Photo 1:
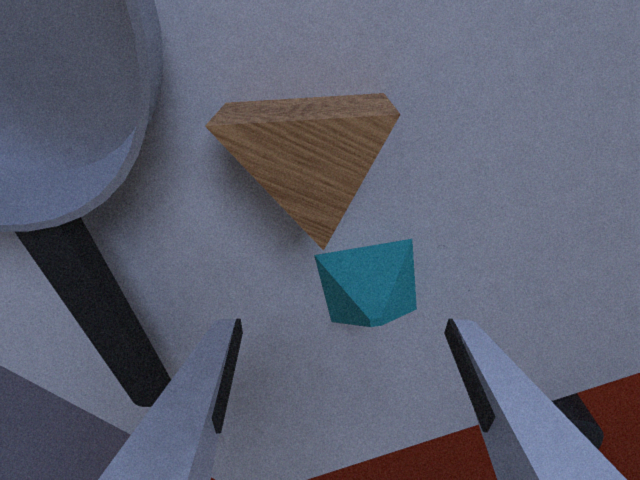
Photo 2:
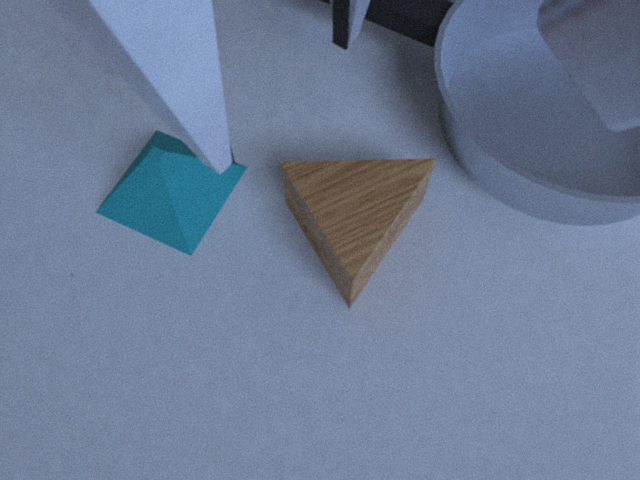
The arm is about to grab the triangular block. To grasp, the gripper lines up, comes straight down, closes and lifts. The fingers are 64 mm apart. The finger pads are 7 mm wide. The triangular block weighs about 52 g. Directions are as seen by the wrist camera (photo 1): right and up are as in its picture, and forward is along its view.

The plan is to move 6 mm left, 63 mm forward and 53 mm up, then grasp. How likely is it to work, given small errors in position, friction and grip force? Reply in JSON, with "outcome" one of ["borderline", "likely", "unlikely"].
{"outcome": "borderline"}
